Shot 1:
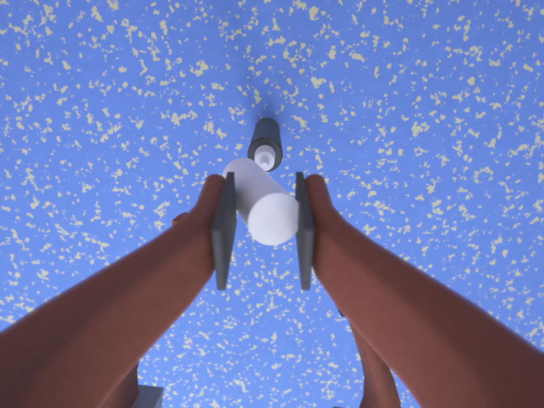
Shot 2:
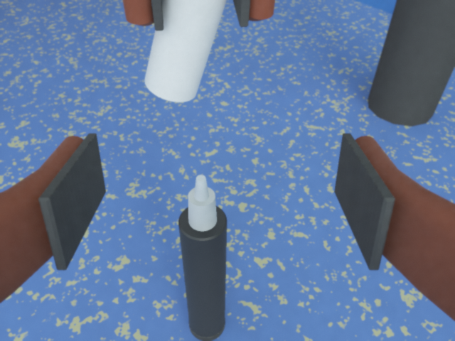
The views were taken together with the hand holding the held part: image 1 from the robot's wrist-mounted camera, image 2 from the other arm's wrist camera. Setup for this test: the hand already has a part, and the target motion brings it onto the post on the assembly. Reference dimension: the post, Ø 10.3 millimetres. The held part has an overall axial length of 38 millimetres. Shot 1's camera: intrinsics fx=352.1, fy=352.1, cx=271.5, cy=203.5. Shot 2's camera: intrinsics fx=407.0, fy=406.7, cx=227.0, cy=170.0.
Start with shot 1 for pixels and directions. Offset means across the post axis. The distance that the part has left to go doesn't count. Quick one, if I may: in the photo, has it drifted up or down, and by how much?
Up, 4.0 mm
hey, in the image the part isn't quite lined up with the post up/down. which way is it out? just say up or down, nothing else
up
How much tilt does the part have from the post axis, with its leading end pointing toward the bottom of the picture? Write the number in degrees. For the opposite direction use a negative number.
-1
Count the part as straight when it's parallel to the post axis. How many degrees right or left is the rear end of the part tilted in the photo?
17° right.
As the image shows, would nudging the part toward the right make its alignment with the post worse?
No
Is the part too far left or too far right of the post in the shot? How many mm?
Left, 7.0 mm
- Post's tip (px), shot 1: x=264, y=165
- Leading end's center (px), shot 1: x=242, y=177
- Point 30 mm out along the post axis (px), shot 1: x=262, y=186
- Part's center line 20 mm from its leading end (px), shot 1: x=257, y=196
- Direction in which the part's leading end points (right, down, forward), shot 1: [-0.30, -0.35, 0.89]
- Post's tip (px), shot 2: x=200, y=178
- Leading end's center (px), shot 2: x=170, y=86
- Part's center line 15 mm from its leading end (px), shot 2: x=184, y=37
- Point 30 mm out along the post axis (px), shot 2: x=197, y=101
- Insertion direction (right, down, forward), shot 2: [-0.01, 0.72, 0.69]
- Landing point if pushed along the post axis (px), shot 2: x=178, y=171
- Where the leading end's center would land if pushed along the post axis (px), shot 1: x=248, y=157
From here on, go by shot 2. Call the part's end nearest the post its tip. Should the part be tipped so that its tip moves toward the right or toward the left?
Its tip should move toward the right.
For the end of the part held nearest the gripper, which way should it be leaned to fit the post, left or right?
left
